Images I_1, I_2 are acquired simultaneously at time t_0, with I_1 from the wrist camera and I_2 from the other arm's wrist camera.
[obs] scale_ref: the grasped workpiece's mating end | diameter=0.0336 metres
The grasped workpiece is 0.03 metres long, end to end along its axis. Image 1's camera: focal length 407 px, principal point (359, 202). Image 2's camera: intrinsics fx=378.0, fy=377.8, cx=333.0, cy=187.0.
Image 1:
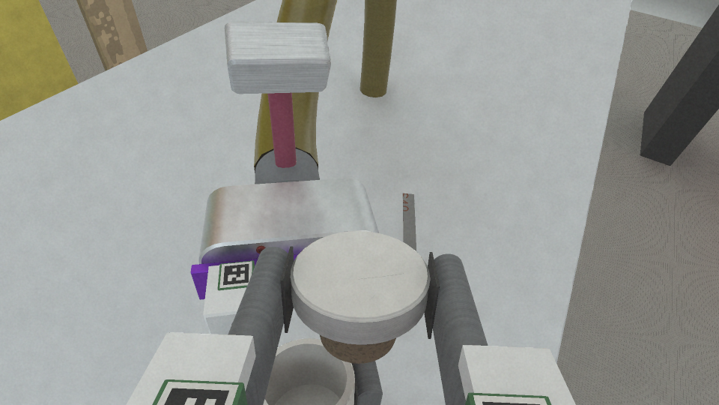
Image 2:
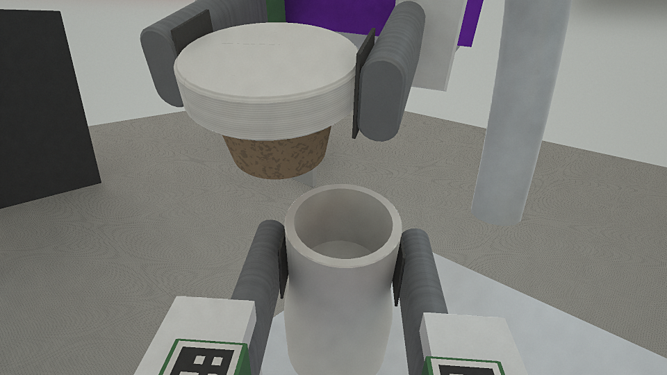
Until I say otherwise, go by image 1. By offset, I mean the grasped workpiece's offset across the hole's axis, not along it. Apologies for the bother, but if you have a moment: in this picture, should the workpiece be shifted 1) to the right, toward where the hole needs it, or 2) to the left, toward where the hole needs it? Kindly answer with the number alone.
2

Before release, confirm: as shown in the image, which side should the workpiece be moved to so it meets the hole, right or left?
Left

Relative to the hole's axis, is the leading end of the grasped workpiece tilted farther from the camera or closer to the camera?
Closer

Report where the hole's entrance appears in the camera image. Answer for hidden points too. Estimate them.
(304, 378)

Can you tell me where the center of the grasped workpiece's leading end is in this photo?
(357, 331)

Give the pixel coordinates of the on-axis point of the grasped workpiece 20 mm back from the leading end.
(359, 291)

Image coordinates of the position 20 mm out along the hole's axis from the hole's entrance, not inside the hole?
(302, 345)

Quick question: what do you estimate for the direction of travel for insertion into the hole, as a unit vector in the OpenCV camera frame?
[-0.03, 0.85, 0.53]

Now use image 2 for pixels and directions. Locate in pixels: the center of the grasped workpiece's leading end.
(279, 149)

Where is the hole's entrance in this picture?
(343, 220)

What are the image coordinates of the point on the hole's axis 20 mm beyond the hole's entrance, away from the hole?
(345, 174)

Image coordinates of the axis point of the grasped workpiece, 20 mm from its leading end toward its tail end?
(273, 89)

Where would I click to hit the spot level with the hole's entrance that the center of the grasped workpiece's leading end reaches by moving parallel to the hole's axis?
(284, 211)

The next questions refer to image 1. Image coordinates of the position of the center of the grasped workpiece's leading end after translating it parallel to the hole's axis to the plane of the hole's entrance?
(356, 375)
